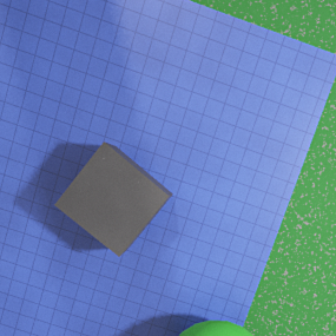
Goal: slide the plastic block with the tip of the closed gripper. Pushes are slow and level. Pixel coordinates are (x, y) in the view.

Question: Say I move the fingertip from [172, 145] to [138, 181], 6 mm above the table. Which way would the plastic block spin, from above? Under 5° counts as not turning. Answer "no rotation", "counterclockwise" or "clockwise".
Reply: no rotation
